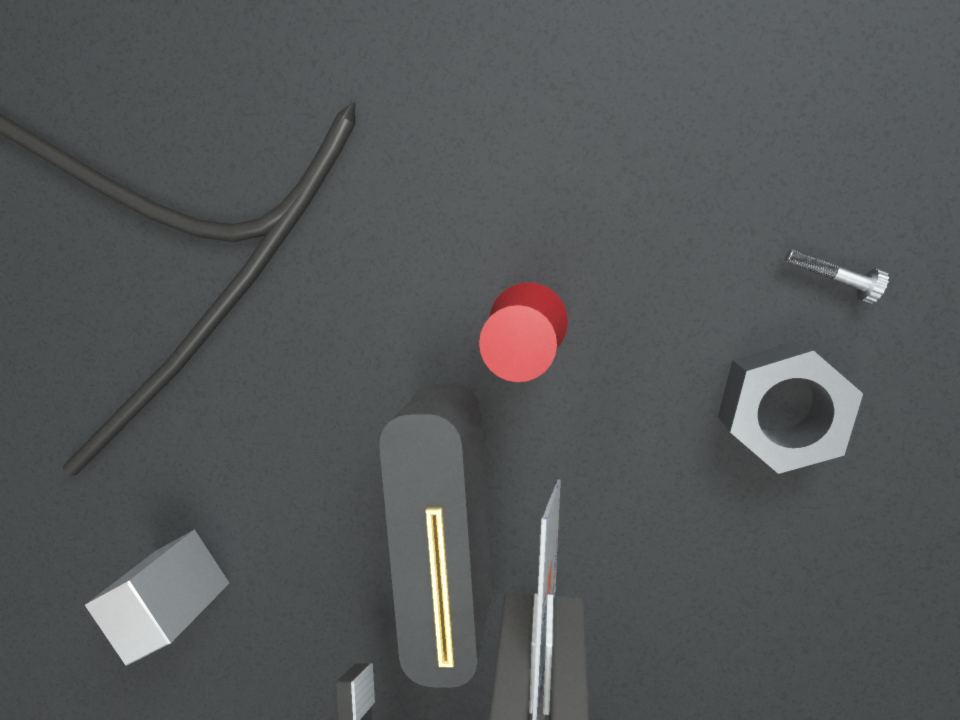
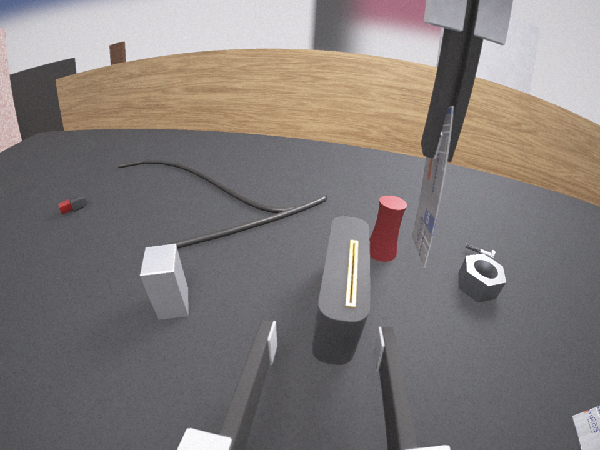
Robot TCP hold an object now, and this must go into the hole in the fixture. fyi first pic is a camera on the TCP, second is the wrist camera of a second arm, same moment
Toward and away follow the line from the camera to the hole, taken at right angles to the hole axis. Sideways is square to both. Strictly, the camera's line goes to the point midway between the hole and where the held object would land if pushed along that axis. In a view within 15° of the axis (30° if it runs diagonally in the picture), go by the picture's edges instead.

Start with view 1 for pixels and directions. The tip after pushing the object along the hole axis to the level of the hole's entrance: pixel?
(555, 551)
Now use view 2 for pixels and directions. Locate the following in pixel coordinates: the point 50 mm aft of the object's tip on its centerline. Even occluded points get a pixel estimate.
(433, 171)
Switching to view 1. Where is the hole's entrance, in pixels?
(439, 590)
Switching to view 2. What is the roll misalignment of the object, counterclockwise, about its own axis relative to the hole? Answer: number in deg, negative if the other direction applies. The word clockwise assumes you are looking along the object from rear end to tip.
-5
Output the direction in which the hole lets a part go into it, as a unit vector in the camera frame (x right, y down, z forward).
[-0.05, 0.83, 0.56]
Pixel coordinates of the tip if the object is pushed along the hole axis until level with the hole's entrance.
(413, 261)
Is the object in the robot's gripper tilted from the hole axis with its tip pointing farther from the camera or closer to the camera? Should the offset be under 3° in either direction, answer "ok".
Closer
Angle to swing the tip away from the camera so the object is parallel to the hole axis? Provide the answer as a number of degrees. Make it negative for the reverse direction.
15
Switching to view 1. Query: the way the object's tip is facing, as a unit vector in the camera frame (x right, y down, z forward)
[0.15, 0.09, 0.98]
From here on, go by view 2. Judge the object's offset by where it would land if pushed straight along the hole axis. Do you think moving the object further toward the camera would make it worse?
No
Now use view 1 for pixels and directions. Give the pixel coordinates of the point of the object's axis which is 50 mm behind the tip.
(546, 612)
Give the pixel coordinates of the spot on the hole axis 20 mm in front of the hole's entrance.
(427, 624)
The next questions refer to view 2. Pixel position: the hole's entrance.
(352, 268)
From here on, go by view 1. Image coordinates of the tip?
(555, 566)
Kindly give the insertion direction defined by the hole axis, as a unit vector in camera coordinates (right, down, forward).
[0.13, -0.18, 0.97]
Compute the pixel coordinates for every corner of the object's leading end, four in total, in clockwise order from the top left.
(557, 483), (560, 483), (552, 650), (549, 650)
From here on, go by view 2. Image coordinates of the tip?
(417, 250)
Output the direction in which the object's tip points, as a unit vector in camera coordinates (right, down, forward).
[-0.08, 0.95, 0.31]
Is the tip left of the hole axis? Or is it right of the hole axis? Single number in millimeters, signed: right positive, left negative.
35.4
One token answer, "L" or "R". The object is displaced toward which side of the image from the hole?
R
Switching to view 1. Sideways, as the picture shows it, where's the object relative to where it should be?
Too far right
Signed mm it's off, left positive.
-35.1 mm
